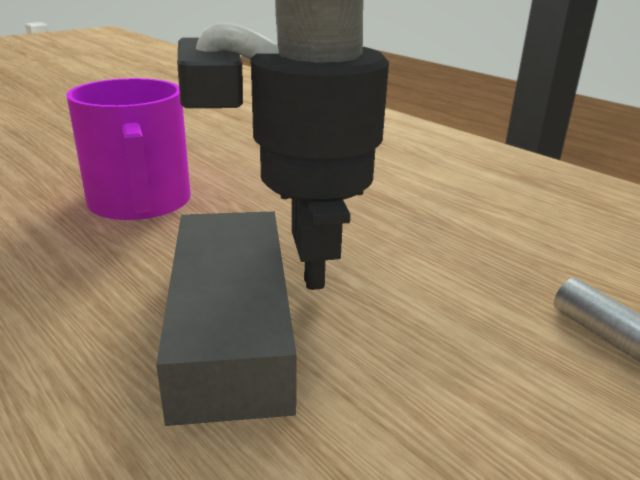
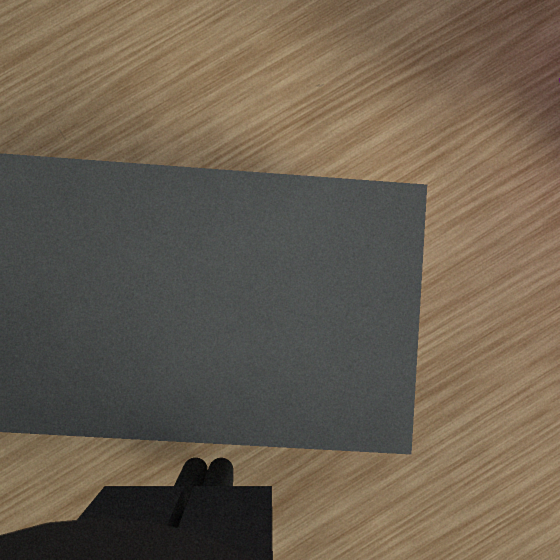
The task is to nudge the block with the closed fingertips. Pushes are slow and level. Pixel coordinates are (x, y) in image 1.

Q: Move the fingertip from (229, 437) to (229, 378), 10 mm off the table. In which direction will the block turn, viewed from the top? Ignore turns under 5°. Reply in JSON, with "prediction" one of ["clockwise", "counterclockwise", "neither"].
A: {"prediction": "neither"}
